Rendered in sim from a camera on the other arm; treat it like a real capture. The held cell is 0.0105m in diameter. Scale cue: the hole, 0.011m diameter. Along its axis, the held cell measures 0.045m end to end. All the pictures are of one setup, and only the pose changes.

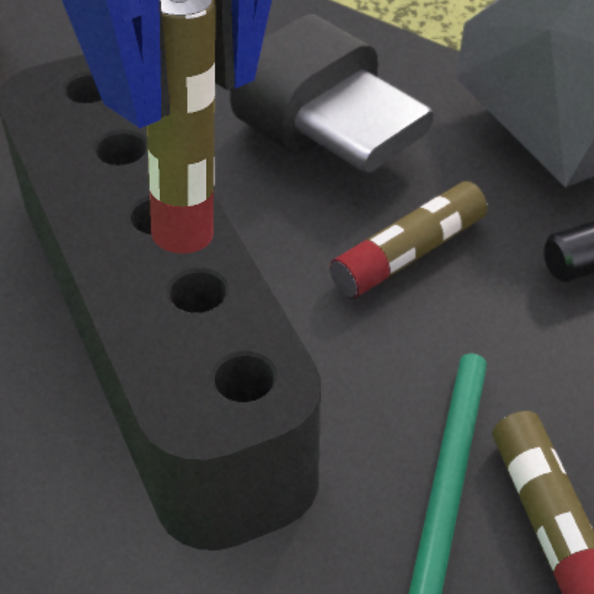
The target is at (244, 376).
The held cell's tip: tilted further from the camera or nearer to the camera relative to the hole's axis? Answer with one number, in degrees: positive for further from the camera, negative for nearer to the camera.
-3
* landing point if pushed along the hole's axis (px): (194, 336)

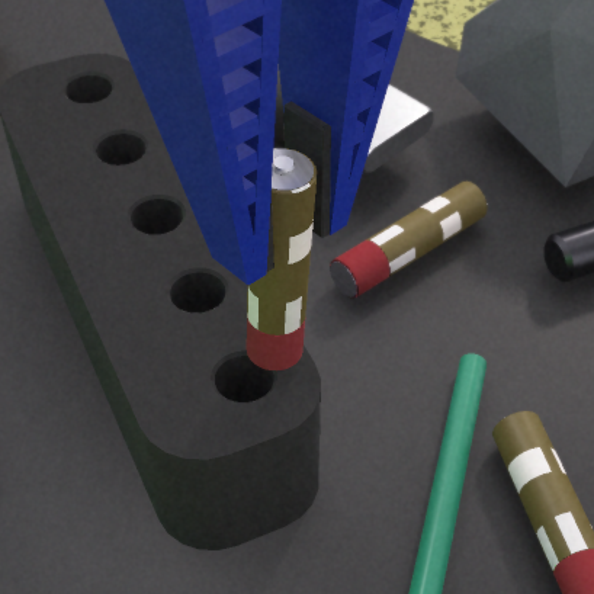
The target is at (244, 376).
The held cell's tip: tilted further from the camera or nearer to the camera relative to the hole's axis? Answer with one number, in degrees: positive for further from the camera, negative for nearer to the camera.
1
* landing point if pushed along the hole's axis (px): (274, 359)
